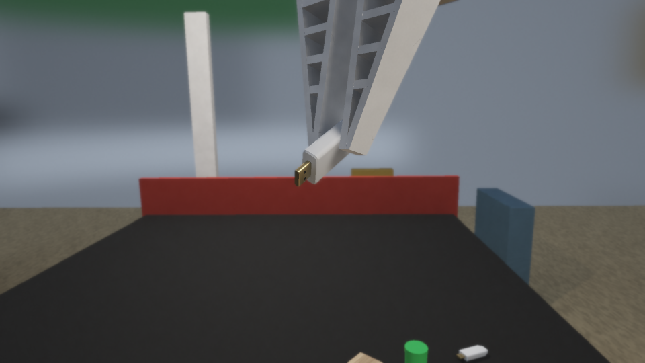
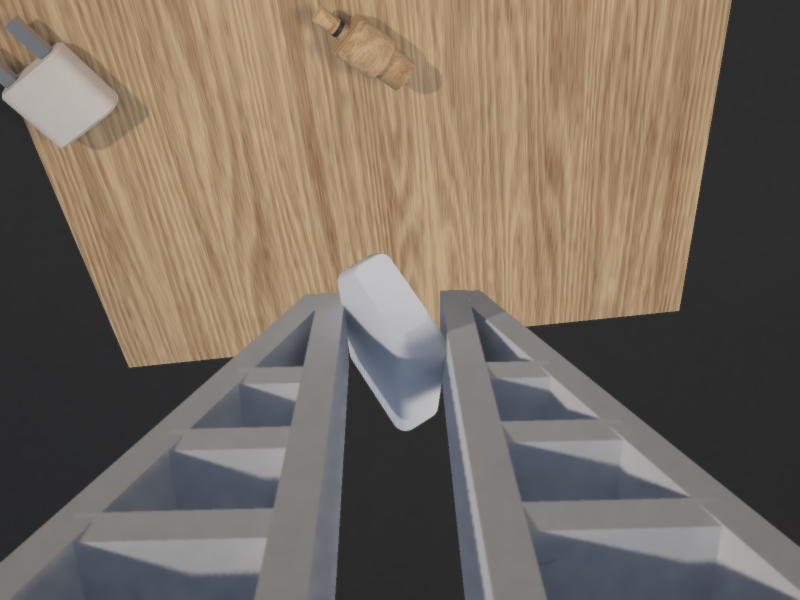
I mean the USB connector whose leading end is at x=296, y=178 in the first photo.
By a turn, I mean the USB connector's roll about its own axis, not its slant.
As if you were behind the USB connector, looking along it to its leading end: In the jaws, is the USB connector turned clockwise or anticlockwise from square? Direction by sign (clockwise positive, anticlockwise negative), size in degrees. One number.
-31
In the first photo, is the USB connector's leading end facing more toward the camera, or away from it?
toward
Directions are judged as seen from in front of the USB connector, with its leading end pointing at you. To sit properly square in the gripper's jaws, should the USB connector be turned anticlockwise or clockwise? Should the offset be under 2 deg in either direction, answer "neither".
anticlockwise
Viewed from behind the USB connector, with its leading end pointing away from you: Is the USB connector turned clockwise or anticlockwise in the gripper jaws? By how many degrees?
anticlockwise, 31 deg
